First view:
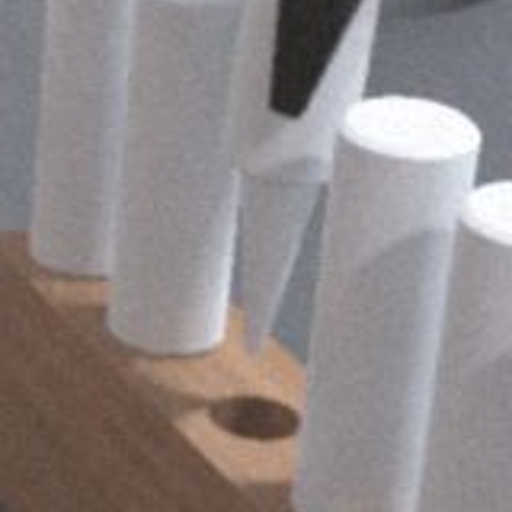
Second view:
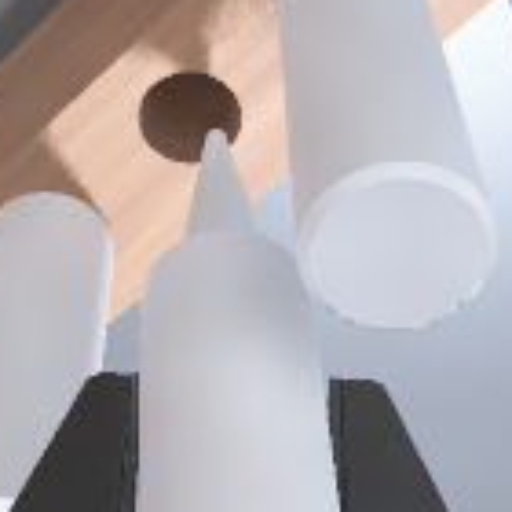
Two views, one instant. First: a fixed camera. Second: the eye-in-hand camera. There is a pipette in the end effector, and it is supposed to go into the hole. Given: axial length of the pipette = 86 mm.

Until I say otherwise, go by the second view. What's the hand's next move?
Swing the pipette's tail end 2 deg left and 2 deg toward the camera, pivoting on its tip. Shift the pipette 3 mm left and 2 mm away from the camera. Then guide it straight in.
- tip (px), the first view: (252, 351)
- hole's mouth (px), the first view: (255, 417)
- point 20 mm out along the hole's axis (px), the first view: (269, 291)
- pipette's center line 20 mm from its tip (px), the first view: (273, 224)
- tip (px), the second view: (216, 137)
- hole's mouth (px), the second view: (190, 118)
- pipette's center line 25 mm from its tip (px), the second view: (223, 267)
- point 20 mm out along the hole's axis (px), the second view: (186, 205)
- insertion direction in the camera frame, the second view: [-0.01, -0.52, 0.85]
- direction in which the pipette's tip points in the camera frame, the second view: [-0.04, -0.56, 0.83]
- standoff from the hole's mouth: 8 mm
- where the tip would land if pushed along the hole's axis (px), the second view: (216, 103)
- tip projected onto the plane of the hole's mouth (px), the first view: (246, 403)

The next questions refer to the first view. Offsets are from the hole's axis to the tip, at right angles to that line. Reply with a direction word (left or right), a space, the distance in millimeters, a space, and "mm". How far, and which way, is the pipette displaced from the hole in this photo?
left 1 mm

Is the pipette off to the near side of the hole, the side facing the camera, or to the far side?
far

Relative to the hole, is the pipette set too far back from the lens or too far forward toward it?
Too far back from the lens, 4 mm.
